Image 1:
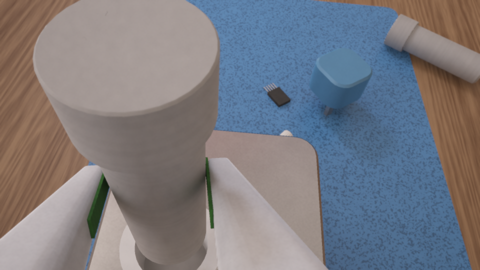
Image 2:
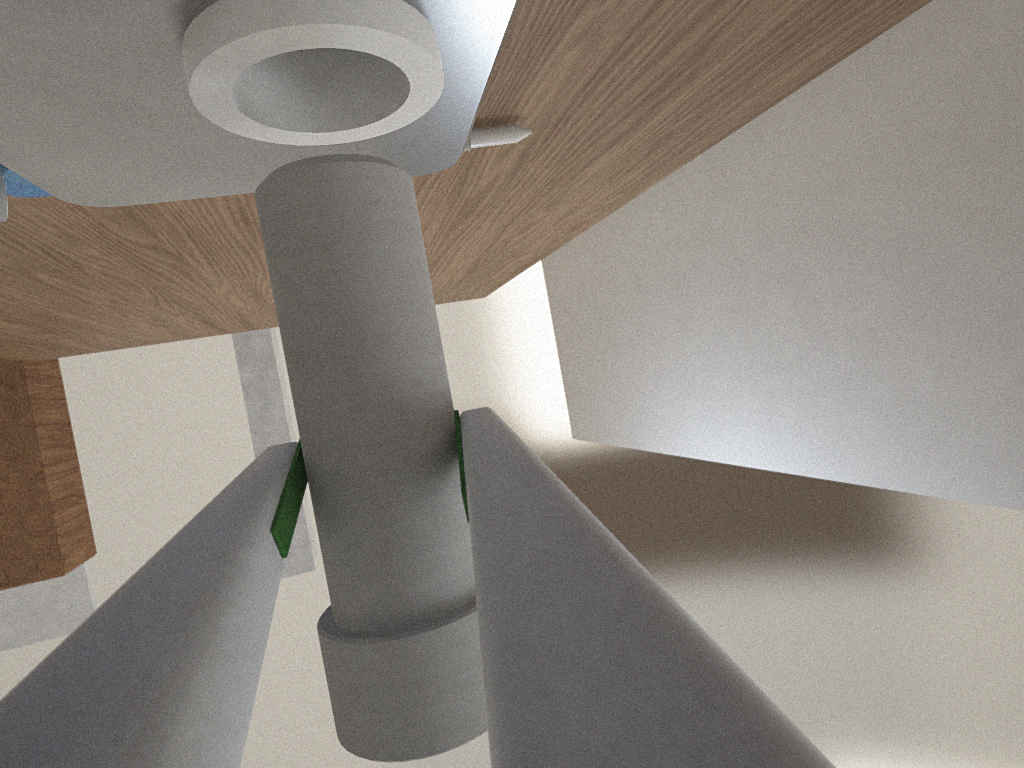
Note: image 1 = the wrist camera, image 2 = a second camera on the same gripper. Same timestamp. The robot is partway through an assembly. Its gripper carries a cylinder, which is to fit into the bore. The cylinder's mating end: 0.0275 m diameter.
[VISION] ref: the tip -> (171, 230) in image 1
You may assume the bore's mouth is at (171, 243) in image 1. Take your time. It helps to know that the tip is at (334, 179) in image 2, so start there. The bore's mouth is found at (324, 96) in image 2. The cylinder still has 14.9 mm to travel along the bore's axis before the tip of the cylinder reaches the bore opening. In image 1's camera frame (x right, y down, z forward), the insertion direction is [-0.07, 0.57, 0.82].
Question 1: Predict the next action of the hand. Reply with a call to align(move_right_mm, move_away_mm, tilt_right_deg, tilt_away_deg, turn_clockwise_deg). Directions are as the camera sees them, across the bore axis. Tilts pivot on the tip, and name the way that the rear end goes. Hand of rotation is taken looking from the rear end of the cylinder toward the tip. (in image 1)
align(-1.0, 0.1, 0, 0, 0)
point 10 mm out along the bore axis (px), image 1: (169, 235)
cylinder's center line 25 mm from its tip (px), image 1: (165, 204)
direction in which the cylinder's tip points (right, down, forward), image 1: [-0.07, 0.57, 0.82]
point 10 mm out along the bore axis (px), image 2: (334, 151)
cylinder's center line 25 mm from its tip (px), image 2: (359, 317)
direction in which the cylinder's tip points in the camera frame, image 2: [-0.18, -0.98, -0.02]
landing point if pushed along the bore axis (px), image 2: (318, 97)
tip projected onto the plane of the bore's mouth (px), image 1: (174, 243)
